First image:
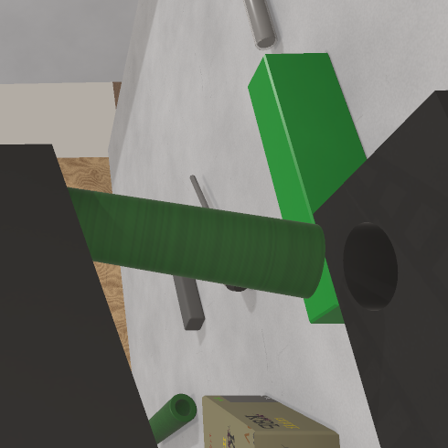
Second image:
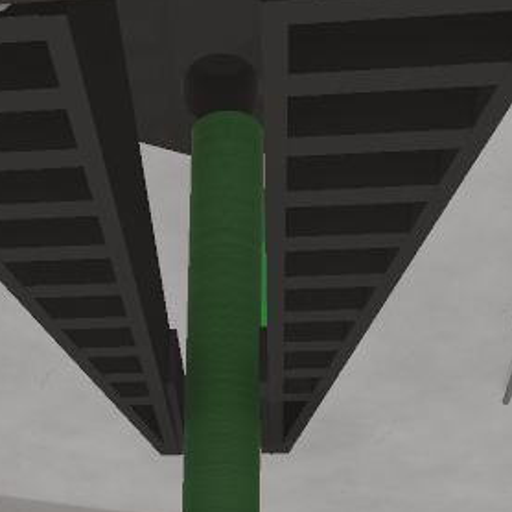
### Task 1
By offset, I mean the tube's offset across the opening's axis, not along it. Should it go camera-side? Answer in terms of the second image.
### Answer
Yes.
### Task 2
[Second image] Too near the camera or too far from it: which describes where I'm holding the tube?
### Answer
Too far from it.
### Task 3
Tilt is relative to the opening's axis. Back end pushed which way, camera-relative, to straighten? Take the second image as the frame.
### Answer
Toward the camera.
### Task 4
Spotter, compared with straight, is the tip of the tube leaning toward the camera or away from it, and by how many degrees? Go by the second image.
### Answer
Toward the camera, 14°
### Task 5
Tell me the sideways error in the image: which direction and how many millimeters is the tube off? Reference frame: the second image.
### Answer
Right, 1.9 mm
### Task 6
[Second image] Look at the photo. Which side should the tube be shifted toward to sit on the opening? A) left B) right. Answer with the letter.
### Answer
A
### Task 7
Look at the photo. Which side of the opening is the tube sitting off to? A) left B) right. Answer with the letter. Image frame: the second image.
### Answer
B
